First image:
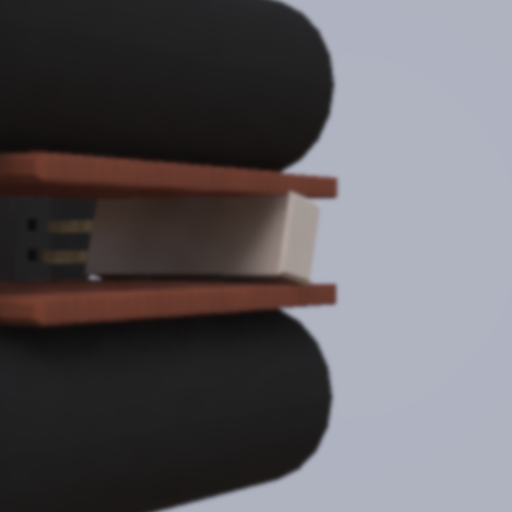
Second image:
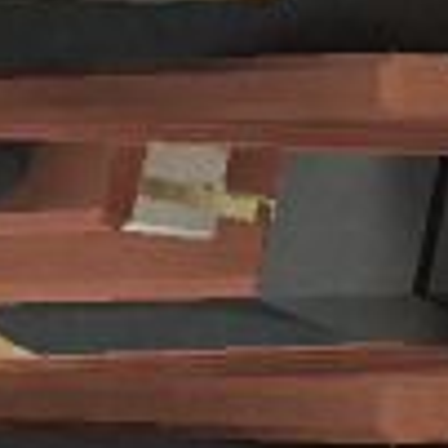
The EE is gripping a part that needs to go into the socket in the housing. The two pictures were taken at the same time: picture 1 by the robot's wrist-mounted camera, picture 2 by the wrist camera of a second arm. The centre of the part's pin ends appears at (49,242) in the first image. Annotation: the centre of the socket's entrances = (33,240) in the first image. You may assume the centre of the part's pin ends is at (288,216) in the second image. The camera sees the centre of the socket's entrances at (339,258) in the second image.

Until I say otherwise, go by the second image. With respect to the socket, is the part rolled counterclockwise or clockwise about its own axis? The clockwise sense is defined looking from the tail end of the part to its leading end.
Clockwise
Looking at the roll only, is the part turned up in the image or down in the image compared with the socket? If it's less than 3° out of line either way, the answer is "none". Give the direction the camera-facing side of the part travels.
Down
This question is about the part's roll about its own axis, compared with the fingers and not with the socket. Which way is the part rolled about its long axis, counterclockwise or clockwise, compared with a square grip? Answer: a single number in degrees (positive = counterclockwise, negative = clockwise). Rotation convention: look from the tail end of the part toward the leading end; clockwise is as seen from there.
-13
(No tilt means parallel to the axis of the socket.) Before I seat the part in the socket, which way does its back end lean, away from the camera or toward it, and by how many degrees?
Away from the camera, by 3 degrees.
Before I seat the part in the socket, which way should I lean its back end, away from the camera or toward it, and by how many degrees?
Toward the camera, by 3 degrees.
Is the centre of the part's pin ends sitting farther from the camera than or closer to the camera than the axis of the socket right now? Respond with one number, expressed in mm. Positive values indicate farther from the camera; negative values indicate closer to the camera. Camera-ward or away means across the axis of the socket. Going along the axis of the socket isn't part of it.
1
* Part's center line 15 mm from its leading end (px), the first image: (179,240)
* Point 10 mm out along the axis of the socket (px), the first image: (130,240)
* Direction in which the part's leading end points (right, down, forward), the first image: [-0.78, 0.01, 0.63]
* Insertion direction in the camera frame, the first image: [-0.88, 0.00, 0.47]
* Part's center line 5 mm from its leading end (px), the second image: (197,195)
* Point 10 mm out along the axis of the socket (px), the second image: (142,264)
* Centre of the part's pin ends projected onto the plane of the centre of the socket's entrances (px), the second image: (351,213)
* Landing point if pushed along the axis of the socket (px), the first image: (19,241)
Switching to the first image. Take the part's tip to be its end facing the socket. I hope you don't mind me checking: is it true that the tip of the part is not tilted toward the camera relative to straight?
Yes
